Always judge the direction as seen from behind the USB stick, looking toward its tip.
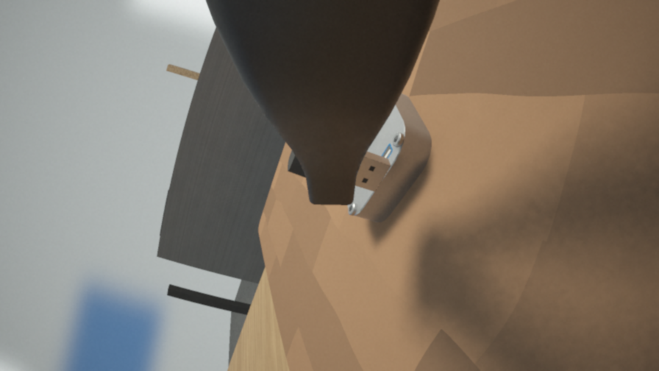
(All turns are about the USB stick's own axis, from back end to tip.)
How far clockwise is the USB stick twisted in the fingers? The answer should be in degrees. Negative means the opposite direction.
-25
